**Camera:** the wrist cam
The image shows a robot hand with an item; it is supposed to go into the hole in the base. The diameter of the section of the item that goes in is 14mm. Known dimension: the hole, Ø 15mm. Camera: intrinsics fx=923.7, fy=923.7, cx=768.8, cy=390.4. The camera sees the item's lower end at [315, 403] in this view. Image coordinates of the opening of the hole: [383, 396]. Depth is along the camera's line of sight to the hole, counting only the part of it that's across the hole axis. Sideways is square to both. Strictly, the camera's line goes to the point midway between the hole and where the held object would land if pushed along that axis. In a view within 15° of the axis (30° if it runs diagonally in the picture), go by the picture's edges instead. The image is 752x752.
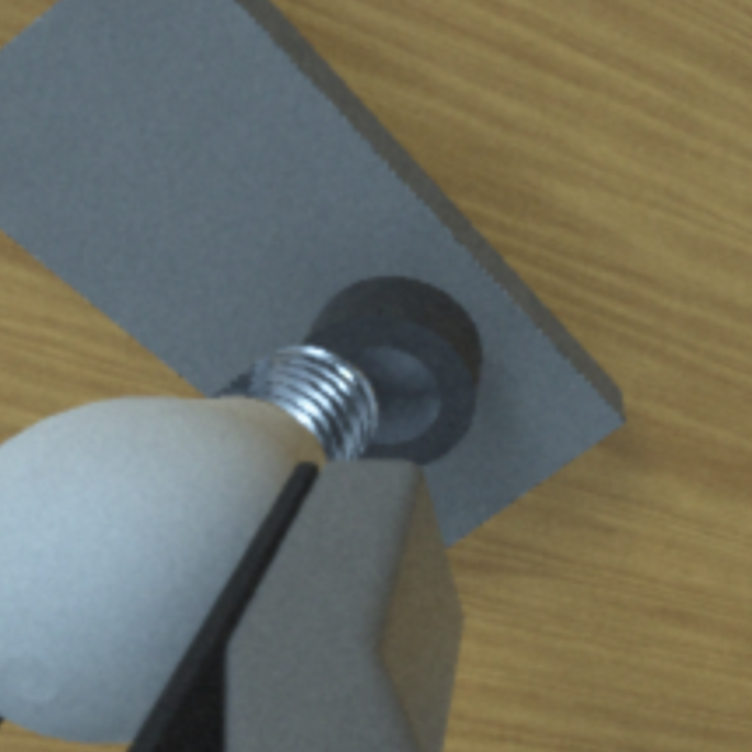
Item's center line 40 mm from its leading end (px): [62, 647]
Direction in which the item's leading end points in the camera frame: [-0.02, -0.40, 0.91]
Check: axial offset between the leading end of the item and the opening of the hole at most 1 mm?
No
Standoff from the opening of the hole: 26 mm
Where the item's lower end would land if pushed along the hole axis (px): [358, 312]
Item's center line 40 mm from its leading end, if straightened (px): [189, 668]
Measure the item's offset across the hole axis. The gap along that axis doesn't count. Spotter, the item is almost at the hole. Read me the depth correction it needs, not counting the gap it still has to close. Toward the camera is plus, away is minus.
-11 mm
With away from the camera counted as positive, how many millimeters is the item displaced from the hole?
-11 mm
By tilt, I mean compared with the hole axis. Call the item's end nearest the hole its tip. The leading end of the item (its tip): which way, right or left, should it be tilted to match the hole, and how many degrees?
Left, 11°
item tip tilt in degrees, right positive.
11
